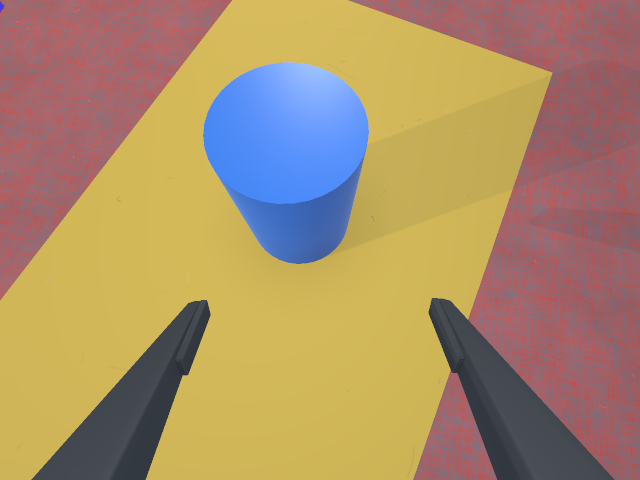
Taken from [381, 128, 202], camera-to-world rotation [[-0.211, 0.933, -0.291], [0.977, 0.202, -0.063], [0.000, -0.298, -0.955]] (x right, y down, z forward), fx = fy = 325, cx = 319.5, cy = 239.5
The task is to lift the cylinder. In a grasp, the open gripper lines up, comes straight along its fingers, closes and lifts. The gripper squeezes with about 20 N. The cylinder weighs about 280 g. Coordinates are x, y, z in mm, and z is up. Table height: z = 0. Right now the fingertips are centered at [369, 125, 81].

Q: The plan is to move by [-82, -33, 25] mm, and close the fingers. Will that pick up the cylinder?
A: No.

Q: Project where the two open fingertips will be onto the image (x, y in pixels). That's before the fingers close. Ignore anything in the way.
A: [172, 61] and [389, 60]

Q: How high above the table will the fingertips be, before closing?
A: 106 mm

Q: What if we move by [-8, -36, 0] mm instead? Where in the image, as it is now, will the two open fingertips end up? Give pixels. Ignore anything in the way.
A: [125, 264] and [337, 263]

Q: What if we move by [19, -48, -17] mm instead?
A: [96, 332] and [294, 331]

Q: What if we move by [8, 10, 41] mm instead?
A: [182, 330] and [521, 327]

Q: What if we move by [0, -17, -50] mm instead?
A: [209, 309] and [365, 308]

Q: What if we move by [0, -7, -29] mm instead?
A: [214, 309] and [393, 308]

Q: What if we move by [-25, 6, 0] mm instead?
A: [243, 245] and [451, 243]

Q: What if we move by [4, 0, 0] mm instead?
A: [206, 317] and [428, 315]

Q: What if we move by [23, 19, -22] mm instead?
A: [255, 378] and [452, 376]
